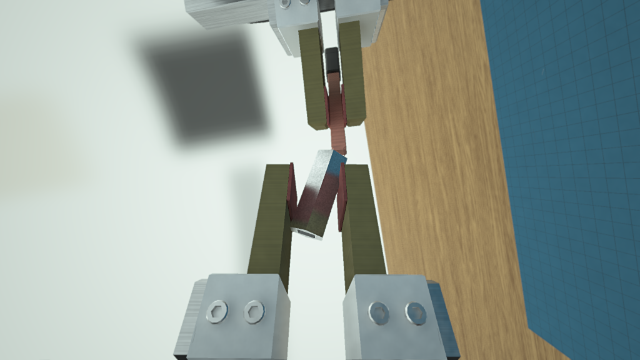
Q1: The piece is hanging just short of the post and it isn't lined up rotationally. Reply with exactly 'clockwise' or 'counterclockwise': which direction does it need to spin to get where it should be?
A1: counterclockwise
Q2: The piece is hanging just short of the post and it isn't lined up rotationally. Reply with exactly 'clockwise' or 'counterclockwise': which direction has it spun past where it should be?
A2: clockwise
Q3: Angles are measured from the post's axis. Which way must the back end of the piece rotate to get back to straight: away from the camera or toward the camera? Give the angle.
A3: Toward the camera, 10°
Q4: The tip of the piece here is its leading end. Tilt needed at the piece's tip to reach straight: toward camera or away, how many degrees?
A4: Away, 10°
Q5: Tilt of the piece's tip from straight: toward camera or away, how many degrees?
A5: Toward, 10°
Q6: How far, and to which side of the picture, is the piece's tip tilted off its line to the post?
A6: 19° to the right
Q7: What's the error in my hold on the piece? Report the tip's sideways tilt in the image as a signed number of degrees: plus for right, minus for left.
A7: 19°
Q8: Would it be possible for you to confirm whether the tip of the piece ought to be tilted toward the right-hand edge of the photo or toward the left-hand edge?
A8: It ought to be tilted toward the left-hand edge.
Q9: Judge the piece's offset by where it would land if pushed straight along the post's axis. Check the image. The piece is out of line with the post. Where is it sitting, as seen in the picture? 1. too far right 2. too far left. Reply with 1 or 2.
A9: 2
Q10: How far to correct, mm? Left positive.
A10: -3 mm
